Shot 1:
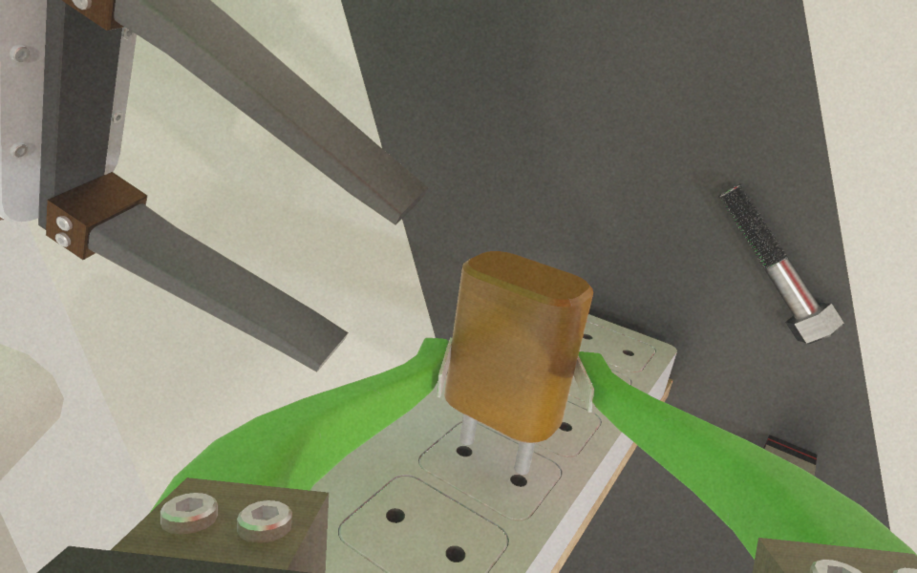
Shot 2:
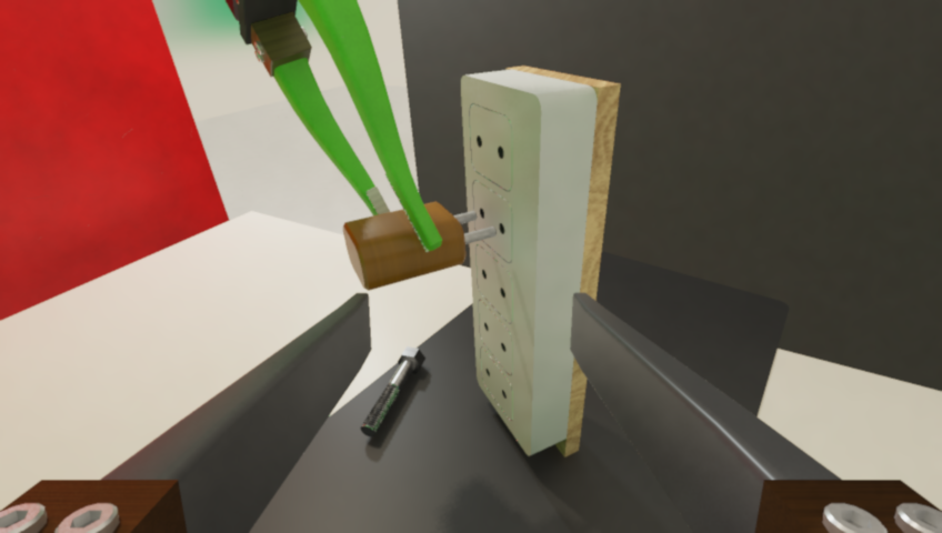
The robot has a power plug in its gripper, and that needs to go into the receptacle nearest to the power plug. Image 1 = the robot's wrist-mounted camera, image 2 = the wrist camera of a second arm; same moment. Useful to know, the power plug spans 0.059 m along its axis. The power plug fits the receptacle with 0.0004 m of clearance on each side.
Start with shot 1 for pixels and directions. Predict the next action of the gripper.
It's lined up and straight, so push it straight in.

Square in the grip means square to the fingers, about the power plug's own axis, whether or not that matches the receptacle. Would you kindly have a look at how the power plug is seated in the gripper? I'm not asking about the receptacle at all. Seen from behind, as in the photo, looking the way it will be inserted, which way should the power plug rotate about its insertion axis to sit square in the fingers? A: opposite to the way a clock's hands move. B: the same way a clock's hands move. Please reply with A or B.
A
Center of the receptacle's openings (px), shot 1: (490, 465)
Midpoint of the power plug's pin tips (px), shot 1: (493, 455)
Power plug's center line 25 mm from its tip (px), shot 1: (506, 385)
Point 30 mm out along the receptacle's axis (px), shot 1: (506, 381)
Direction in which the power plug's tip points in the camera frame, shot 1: [-0.13, 0.91, 0.40]
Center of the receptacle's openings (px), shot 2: (491, 220)
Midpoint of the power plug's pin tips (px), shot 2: (484, 223)
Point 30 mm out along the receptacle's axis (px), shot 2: (429, 236)
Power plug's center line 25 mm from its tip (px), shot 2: (432, 236)
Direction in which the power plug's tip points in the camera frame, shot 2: [0.90, -0.26, 0.35]
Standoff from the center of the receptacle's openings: 4 mm
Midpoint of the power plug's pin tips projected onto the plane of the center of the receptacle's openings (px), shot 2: (491, 221)
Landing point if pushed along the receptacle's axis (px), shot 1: (491, 465)
